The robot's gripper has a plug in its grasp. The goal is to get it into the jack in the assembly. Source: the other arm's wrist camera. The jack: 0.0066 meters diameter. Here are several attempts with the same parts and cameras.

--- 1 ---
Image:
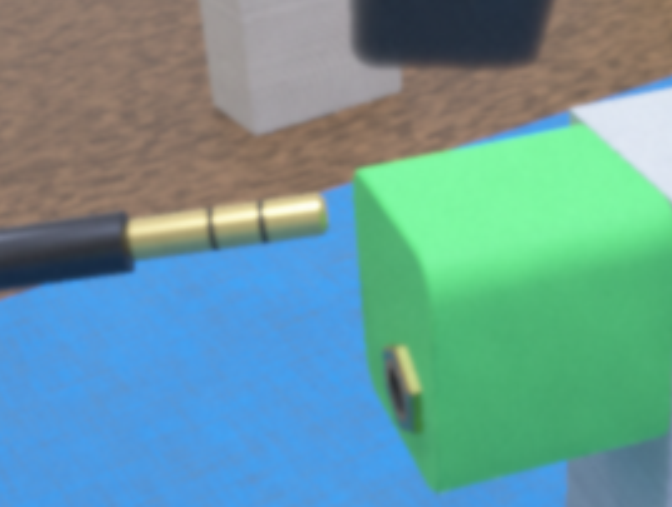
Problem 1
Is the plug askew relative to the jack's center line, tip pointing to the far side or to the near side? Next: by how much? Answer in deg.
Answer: 15° to the near side

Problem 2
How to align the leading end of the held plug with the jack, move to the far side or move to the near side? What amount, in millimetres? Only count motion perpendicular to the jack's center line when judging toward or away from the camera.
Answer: 16 mm to the near side

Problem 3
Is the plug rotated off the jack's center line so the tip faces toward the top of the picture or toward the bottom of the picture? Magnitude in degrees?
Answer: 5° down
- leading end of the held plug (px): (327, 213)

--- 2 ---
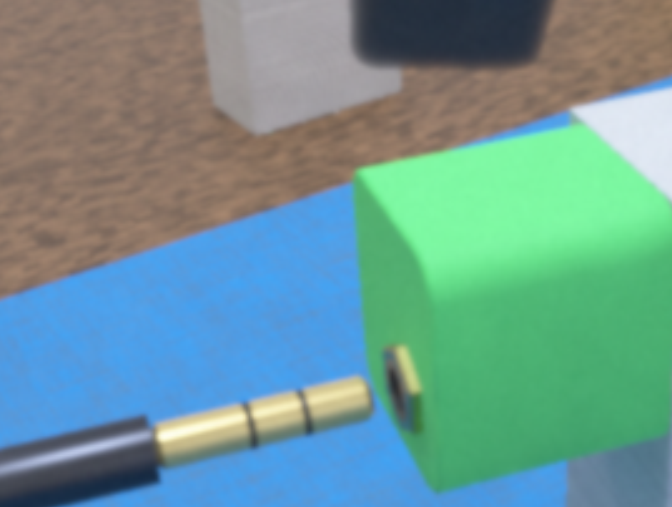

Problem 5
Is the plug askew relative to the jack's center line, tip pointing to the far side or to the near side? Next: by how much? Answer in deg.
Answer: 0°

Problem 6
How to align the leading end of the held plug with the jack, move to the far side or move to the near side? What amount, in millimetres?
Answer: 0 mm

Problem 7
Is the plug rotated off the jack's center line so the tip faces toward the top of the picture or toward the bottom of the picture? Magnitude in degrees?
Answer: 0°
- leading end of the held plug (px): (369, 396)

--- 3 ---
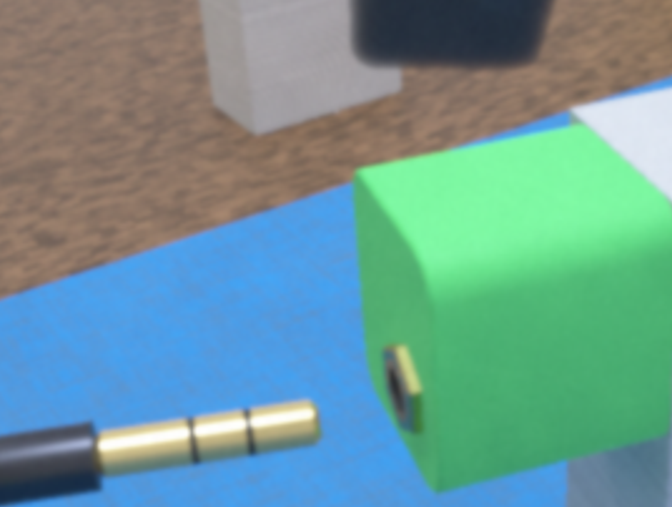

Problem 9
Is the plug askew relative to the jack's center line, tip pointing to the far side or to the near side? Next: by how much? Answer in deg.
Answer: 7° to the near side

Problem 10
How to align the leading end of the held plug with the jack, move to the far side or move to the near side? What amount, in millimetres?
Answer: 0 mm

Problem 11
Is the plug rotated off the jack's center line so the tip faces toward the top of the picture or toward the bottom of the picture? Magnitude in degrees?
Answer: 5° down
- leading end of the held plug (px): (319, 421)

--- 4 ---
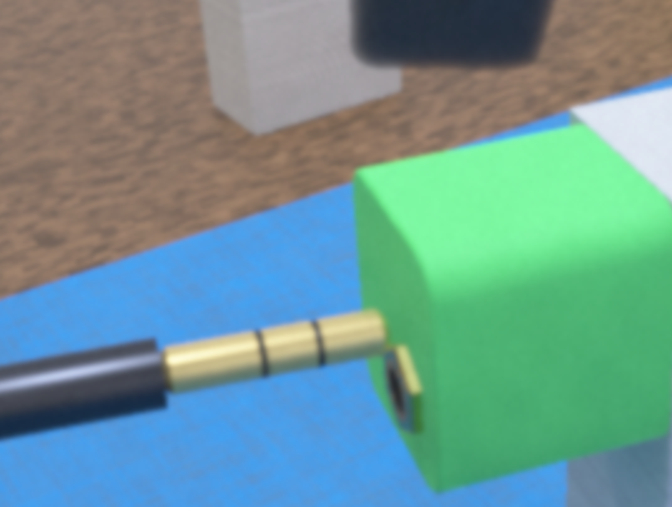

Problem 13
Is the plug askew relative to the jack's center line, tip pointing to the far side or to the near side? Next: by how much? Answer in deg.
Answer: 0°

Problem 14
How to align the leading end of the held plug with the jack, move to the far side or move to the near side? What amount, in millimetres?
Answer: 6 mm to the far side

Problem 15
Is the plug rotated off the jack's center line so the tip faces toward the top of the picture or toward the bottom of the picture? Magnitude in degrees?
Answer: 2° down
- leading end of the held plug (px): (385, 331)

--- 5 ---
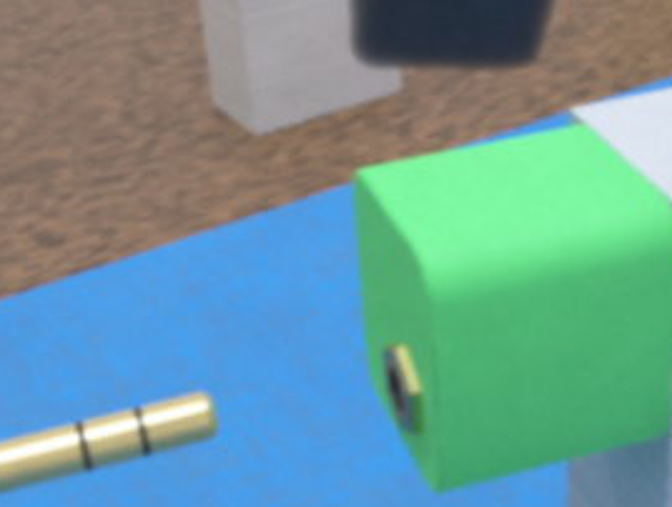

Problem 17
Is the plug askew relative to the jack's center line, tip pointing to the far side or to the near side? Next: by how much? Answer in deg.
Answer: 1° to the near side

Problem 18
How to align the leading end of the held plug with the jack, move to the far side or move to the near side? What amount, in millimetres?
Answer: 5 mm to the far side

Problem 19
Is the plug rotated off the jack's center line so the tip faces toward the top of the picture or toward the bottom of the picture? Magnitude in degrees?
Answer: 1° up
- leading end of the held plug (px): (214, 413)

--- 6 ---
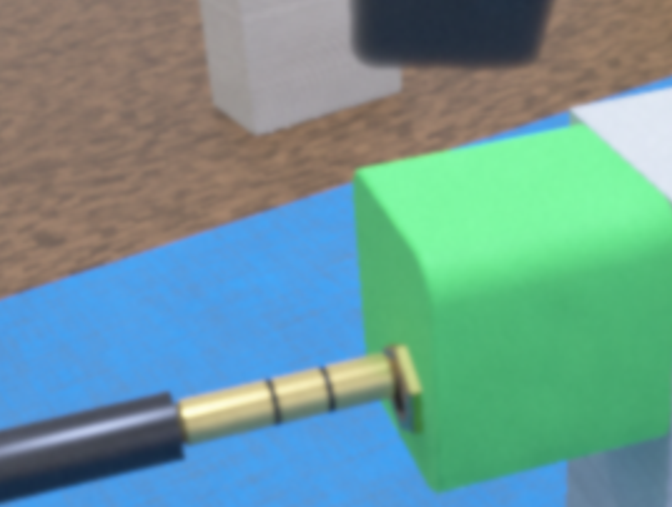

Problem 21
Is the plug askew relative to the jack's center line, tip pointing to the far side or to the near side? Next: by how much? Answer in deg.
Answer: 0°

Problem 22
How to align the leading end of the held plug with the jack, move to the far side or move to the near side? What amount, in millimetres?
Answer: 1 mm to the far side

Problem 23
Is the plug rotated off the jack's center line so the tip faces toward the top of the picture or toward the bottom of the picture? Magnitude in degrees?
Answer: 0°
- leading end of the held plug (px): (392, 374)

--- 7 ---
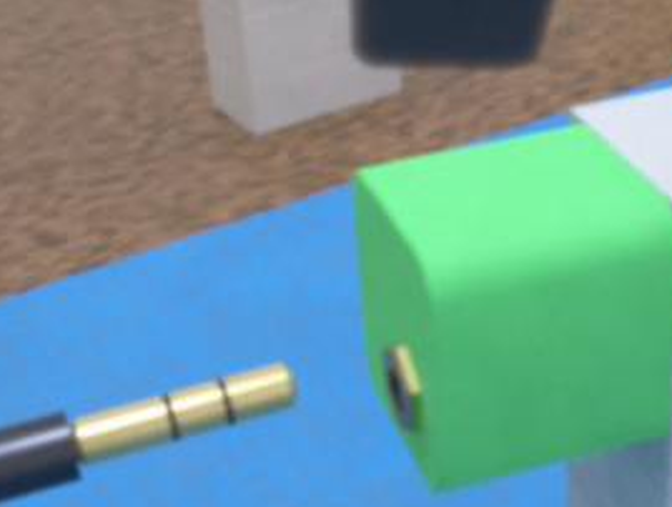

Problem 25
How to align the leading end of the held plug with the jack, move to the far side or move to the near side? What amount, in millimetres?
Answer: 0 mm

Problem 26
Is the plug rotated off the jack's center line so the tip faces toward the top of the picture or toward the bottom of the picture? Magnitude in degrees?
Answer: 2° up
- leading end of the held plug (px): (292, 383)

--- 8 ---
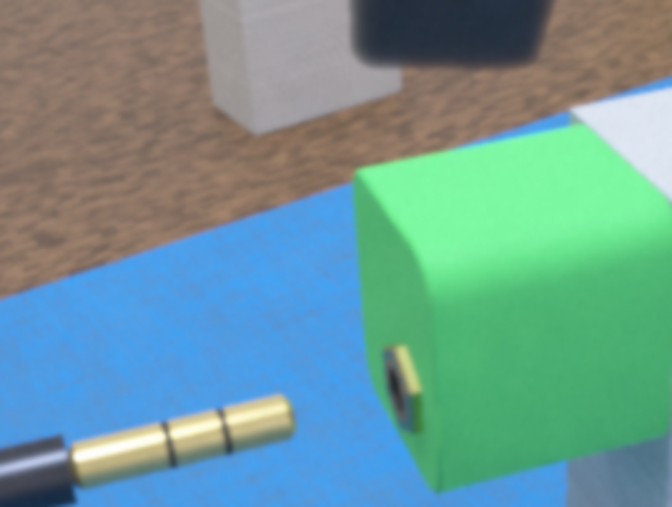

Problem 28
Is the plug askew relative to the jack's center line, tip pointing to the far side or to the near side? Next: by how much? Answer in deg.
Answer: 0°

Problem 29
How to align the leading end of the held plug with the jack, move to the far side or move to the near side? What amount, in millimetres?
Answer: 0 mm

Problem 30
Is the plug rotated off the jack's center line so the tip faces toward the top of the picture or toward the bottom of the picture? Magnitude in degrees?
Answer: 0°
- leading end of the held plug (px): (292, 415)
